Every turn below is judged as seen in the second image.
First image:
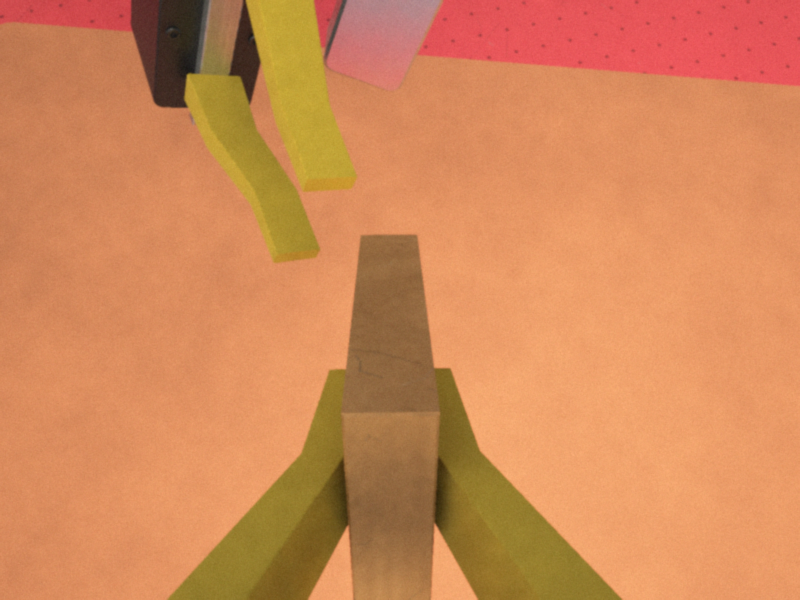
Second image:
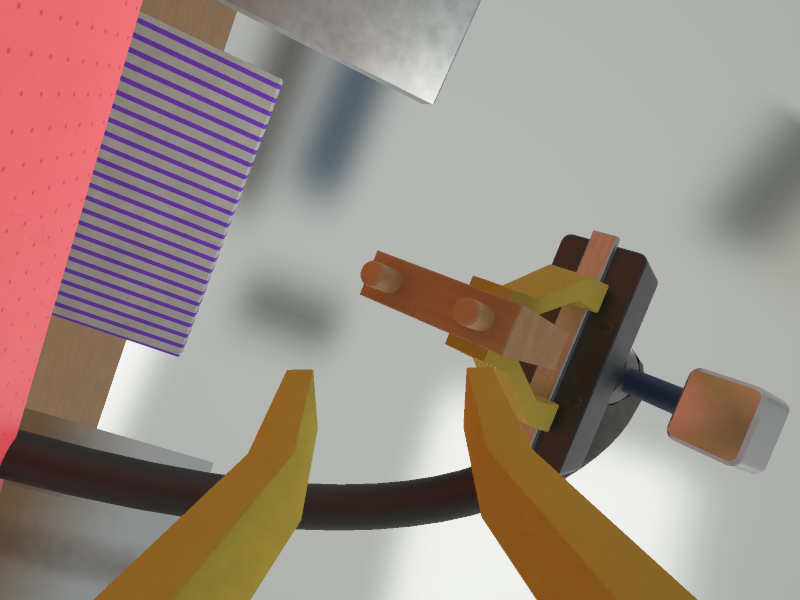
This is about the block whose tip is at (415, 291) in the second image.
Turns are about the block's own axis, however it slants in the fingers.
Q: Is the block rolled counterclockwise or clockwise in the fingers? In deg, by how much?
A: 0 deg
